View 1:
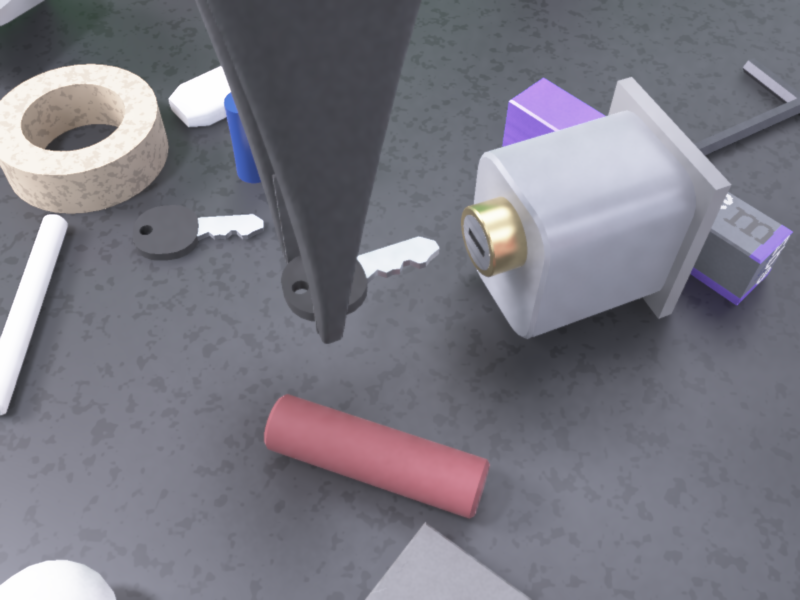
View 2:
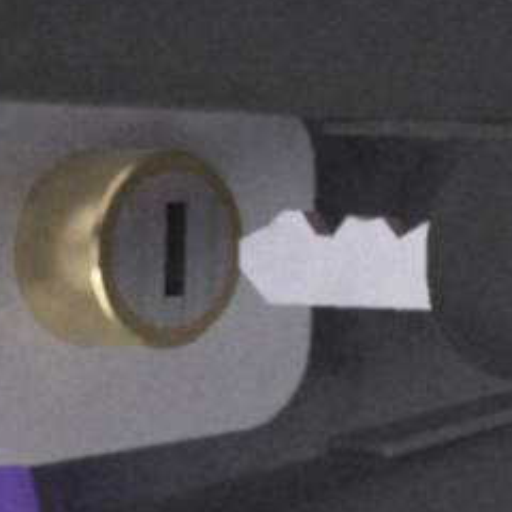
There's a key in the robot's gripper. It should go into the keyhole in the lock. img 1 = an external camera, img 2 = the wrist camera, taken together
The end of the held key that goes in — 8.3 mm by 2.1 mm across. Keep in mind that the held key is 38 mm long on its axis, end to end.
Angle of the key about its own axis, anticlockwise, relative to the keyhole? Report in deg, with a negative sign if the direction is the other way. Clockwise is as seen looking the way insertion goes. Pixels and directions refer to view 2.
3

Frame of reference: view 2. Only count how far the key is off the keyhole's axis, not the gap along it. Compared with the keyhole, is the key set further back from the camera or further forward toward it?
Further forward

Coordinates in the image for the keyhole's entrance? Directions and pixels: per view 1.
(476, 242)

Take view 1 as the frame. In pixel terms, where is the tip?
(437, 247)

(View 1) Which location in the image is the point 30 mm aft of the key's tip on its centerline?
(319, 285)

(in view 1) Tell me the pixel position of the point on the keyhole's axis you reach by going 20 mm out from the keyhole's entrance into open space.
(402, 266)

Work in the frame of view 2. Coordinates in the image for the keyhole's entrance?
(175, 249)

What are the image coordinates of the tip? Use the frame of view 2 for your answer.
(249, 253)

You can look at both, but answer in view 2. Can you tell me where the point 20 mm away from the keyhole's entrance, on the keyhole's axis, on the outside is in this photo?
(358, 253)

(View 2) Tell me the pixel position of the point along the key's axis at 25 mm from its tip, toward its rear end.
(497, 259)

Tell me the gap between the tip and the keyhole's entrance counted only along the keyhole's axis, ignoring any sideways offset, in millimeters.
11 mm

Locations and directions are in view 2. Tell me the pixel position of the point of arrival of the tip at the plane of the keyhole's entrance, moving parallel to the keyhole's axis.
(151, 251)

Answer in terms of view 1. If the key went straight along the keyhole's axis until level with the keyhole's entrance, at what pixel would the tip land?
(477, 234)
